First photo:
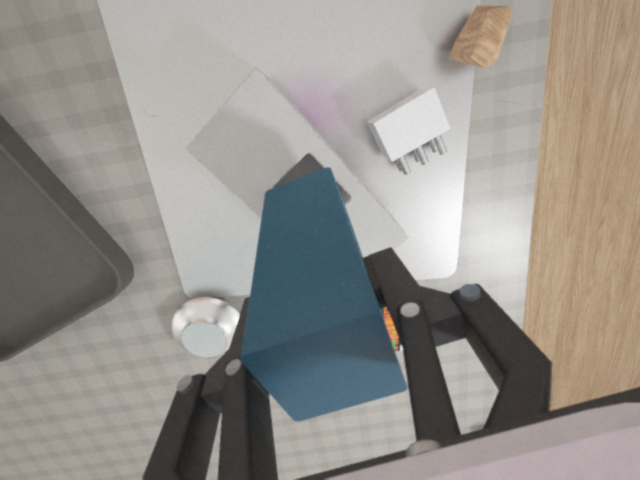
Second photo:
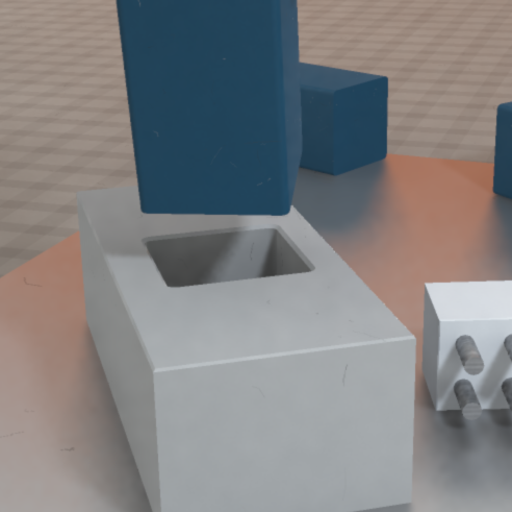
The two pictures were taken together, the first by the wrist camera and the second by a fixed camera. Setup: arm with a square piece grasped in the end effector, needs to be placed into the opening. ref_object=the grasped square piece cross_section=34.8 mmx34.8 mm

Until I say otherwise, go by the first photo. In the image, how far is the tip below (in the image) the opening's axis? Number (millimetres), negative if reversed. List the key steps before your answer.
Tip at [309, 208], opening at [308, 196]
Gap along the axis ≈ 19.9 mm
Pushed straight in, it lands at [310, 198]
Its miss has a component of 2.0 px toward the bottom of the picture
Scale that way ≈ 1.72 px/mm
Offset = 2.0 / 1.72 = 1.2 mm
=> 1.2
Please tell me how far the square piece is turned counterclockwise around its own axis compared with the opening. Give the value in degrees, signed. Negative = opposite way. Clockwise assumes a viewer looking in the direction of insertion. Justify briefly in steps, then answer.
Across its tip, its midline runs from [278, 220] to [341, 196]
Matched to the opening, that would run from [285, 229] to [335, 186]
So it's rolled about 22° clockwise
=> -22
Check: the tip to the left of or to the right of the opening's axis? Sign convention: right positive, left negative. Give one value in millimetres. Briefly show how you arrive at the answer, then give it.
Tip at [309, 208], opening at [308, 196]
Gap along the axis ≈ 19.9 mm
Pushed straight in, it lands at [310, 198]
Its miss has a component of 2.1 px right
Scale that way ≈ 1.76 px/mm
Offset = 2.1 / 1.76 = 1.2 mm
=> 1.2
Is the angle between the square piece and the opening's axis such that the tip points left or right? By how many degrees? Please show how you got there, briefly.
Tip at [309, 208]
50 mm back along its center line: [317, 270]
If it were straight, that would be at [308, 248]
The difference has a component of 9.2 px right
At about 2.72 px/mm, that's 9.2 / 2.72 = 3.4 mm
Its back end leans asin(3.4 / 50) = 4° that way, so its tip points left
=> 4 degrees left
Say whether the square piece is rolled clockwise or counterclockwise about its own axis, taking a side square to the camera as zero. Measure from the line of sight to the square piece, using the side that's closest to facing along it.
Counterclockwise
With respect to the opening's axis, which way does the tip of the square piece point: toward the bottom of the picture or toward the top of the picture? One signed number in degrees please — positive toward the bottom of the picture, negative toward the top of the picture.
-11
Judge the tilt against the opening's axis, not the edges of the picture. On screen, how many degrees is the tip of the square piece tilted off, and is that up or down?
11°, up
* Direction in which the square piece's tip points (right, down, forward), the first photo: [-0.09, -0.55, 0.83]
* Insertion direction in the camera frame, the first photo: [-0.02, -0.38, 0.92]
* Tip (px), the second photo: [224, 178]
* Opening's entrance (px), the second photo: [225, 253]
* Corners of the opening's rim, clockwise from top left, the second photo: [143, 238], [274, 224], [313, 270], [169, 286]
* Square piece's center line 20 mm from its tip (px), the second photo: [218, 101]
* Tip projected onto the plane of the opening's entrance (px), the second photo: [227, 255]
